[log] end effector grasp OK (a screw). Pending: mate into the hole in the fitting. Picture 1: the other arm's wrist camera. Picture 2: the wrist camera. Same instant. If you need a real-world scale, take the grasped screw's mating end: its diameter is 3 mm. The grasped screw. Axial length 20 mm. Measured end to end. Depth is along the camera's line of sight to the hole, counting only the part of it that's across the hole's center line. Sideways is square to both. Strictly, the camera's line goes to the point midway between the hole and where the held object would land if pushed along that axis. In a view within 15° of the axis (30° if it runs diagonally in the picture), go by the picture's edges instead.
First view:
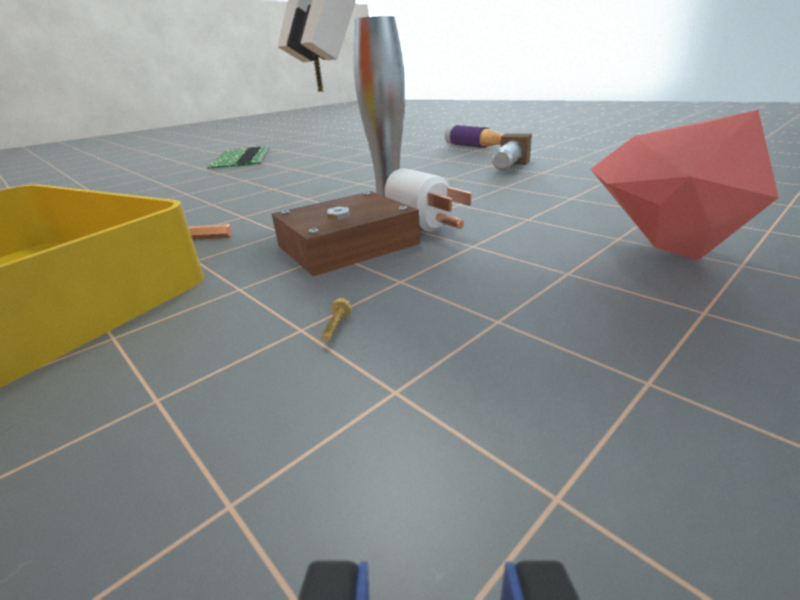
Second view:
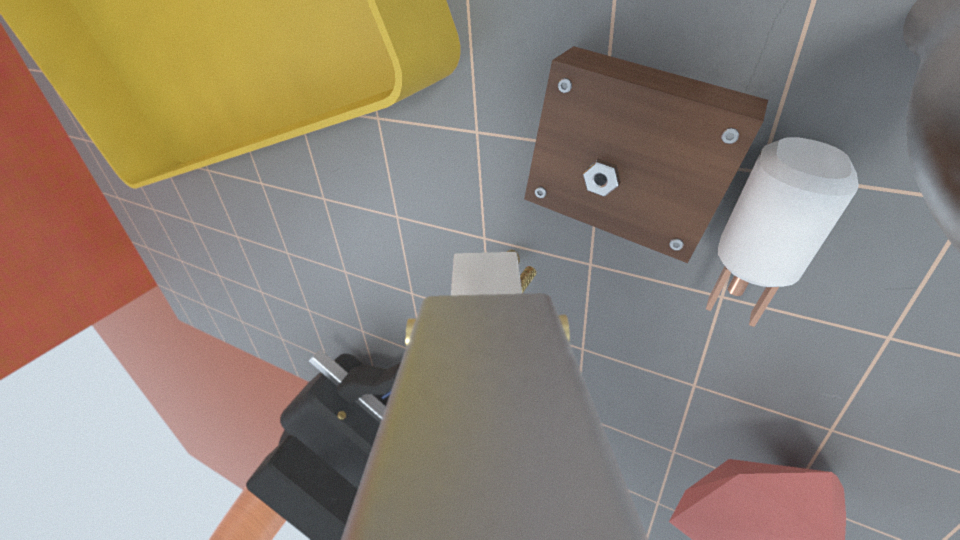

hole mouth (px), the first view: (337, 210)
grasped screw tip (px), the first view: (320, 91)
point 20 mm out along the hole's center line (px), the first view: (331, 166)
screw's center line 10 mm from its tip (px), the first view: (317, 64)
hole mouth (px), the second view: (599, 180)
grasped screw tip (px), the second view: (531, 271)
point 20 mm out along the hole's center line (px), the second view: (577, 210)
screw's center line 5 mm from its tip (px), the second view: (521, 283)
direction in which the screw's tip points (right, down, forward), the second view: [0.48, -0.55, 0.68]
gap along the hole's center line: 50.2 mm
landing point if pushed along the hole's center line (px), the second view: (598, 180)
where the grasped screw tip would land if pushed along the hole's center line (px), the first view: (337, 210)
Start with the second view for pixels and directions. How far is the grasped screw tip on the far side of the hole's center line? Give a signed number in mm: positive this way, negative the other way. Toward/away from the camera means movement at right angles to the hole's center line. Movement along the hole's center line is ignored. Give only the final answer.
+0.1
